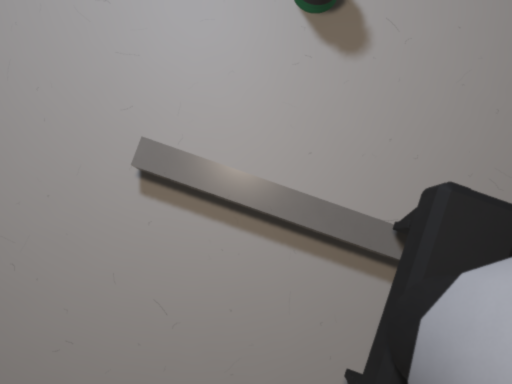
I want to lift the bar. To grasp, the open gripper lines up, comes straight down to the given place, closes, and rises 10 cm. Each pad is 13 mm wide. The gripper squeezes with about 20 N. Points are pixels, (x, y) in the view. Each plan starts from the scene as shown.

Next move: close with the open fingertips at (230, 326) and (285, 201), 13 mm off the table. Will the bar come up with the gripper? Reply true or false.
false

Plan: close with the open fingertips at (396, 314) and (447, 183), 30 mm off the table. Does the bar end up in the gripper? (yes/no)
no
